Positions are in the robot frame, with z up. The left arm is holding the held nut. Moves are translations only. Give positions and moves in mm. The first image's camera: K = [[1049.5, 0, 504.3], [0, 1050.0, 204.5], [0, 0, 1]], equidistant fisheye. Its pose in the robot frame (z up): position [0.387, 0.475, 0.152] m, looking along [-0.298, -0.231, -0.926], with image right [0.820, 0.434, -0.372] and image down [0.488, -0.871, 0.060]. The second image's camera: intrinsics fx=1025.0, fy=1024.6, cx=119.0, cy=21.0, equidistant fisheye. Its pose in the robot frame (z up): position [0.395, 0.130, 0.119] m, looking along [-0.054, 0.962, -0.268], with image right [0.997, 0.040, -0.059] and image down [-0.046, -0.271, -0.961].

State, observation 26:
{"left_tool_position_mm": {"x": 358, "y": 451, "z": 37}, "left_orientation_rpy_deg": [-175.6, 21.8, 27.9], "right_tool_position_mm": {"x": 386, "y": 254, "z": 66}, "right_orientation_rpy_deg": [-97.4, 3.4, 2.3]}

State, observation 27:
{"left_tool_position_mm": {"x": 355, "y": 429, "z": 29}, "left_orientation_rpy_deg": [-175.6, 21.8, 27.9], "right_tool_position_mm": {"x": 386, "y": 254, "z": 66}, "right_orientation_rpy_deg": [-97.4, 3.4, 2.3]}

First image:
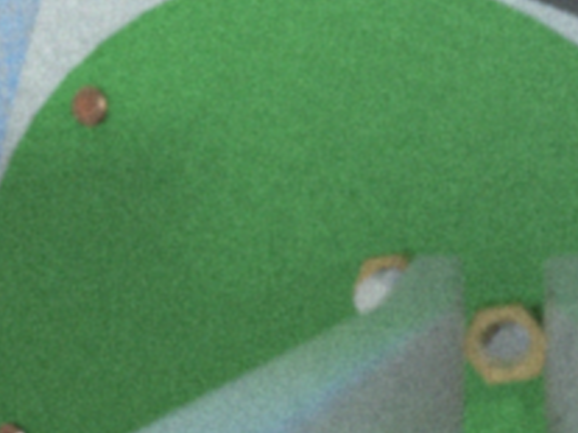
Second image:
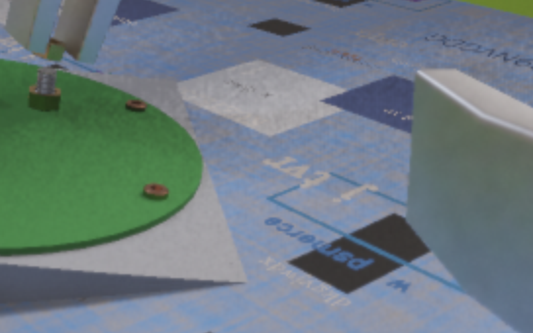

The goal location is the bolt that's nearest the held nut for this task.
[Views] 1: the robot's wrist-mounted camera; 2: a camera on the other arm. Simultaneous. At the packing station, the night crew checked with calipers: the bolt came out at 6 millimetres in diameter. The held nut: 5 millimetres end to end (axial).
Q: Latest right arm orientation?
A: [-97.4, 3.4, 2.3]
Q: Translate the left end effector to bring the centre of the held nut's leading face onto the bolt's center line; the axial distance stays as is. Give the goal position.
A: {"x": 356, "y": 425, "z": 29}
